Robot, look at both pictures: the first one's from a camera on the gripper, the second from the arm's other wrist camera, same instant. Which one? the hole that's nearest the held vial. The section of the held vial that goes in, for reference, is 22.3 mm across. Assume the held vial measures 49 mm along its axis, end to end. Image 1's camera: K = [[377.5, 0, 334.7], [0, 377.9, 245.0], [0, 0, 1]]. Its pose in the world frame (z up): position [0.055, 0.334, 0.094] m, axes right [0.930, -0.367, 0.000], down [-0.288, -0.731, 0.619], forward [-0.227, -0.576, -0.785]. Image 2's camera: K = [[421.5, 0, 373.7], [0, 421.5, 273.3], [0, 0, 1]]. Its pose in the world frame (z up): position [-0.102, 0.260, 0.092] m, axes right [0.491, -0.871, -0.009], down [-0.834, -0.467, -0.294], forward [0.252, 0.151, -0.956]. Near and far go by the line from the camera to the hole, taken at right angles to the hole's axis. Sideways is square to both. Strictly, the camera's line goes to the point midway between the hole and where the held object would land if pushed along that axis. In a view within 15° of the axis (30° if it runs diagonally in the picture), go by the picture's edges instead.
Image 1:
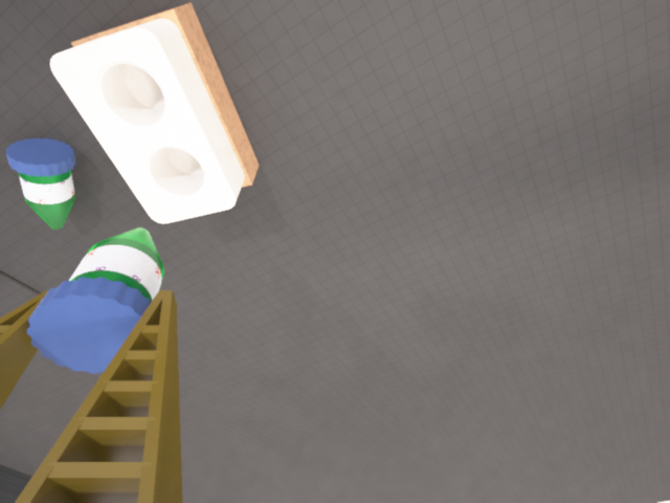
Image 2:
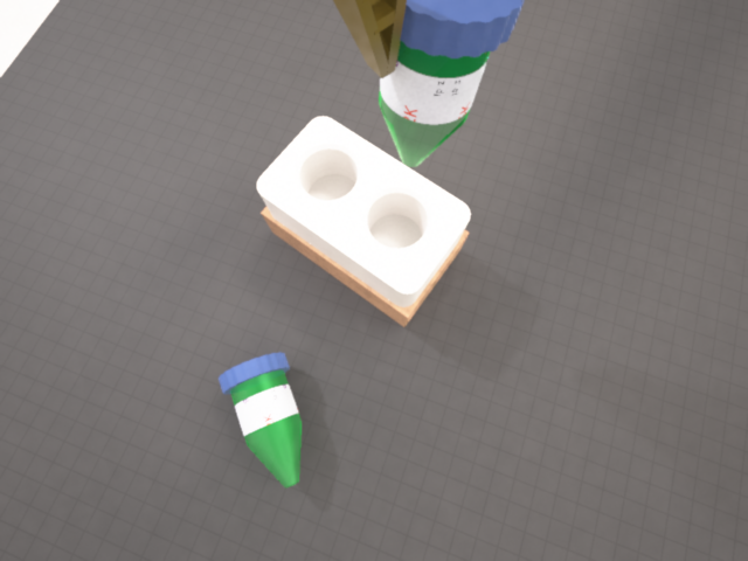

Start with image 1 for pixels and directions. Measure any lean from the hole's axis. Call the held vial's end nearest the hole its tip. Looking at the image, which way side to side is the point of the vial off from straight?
Left
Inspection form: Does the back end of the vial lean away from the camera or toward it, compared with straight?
The back end leans 10° toward the camera.
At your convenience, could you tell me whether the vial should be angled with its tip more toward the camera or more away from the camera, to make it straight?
Toward
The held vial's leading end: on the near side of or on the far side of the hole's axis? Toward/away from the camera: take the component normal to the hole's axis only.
Far side
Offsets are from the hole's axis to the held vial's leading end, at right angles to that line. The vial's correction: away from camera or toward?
Toward the camera.
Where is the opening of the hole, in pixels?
(175,174)
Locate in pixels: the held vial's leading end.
(141,234)
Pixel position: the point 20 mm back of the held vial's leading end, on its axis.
(125,268)
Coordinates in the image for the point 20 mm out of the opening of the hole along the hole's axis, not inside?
(159,197)
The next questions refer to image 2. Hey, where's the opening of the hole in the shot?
(397,218)
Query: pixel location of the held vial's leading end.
(411,159)
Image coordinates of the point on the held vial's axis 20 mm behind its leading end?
(424,103)
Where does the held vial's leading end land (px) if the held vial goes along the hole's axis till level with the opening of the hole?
(403,220)
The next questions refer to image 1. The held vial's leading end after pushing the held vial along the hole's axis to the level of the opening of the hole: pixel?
(179,178)
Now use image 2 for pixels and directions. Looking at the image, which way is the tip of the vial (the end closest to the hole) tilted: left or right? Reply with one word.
left
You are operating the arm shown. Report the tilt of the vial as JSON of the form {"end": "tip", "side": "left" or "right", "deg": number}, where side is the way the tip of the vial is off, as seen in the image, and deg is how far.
{"end": "tip", "side": "left", "deg": 4}
